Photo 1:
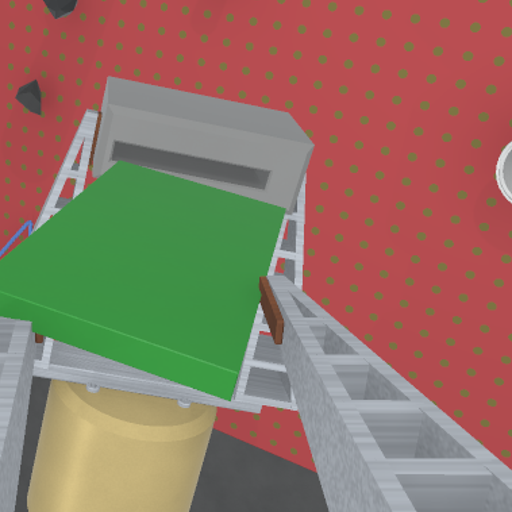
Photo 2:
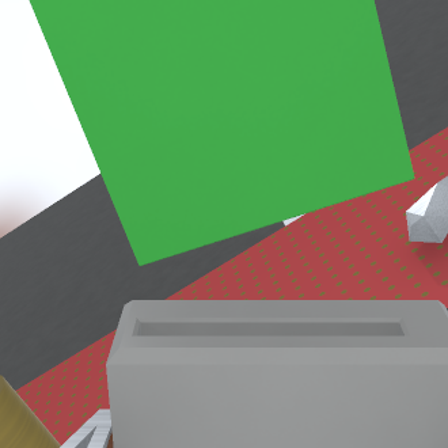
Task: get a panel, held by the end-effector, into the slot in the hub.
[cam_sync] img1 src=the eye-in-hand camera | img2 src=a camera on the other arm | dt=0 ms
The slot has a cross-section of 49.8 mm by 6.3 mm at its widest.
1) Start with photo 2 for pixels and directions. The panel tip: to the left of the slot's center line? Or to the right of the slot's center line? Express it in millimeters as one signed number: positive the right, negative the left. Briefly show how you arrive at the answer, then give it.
Tip at [273, 218], slot at [270, 326]
Gap along the axis ≈ 21.2 mm
Pushed straight in, it lands at [270, 326]
Its miss has a component of 0.1 px to the right
Scale that way ≈ 5.32 px/mm
Offset = 0.1 / 5.32 = 0.0 mm
Final answer: 0.0
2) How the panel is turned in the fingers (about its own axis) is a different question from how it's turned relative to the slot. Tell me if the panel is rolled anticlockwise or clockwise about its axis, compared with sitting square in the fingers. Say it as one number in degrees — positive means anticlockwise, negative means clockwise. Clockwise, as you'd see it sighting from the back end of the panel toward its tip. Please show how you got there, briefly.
Across its tip, its midline runs from [141, 260] to [411, 174]
Square in the fingers, that would run from [141, 269] to [402, 168]
So it's rolled about 11° clockwise
Final answer: -11
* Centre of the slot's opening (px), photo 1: [191, 166]
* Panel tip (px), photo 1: [198, 192]
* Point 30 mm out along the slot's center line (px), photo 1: [202, 204]
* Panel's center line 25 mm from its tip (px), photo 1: [179, 220]
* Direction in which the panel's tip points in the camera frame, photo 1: [0.29, -0.28, 0.91]
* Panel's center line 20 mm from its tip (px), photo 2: [237, 107]
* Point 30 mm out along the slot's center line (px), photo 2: [274, 169]
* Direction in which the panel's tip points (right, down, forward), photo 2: [0.31, 0.85, 0.42]
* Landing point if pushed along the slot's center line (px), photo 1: [191, 167]
